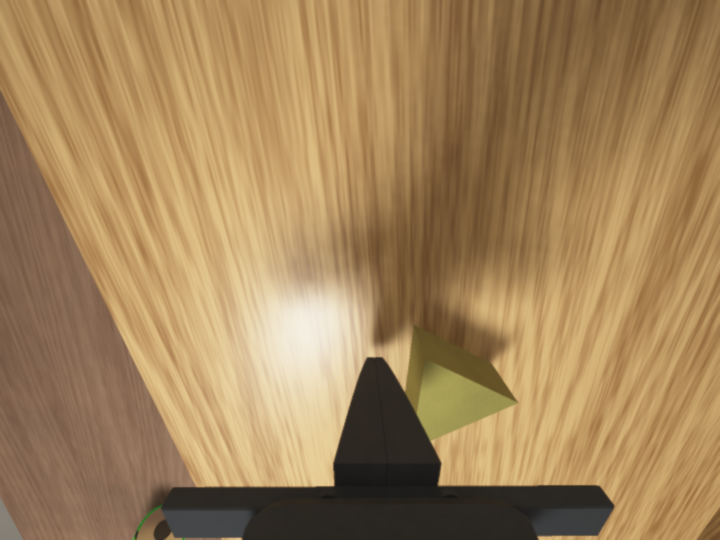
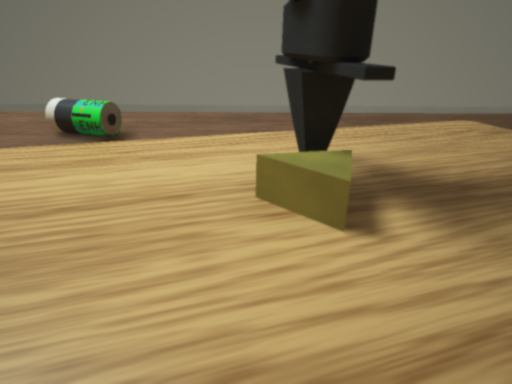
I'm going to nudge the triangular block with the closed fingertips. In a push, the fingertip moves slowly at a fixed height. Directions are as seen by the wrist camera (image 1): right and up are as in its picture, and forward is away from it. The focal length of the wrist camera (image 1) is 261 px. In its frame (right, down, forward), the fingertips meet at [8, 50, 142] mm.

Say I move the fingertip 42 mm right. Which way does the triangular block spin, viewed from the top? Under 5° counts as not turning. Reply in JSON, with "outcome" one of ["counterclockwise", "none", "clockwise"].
{"outcome": "clockwise"}

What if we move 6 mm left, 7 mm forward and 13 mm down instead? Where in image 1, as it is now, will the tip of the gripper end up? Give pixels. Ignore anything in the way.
[362, 381]

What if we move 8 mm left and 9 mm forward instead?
[359, 357]

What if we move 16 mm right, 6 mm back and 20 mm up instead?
[404, 327]

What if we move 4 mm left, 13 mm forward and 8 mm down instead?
[366, 368]
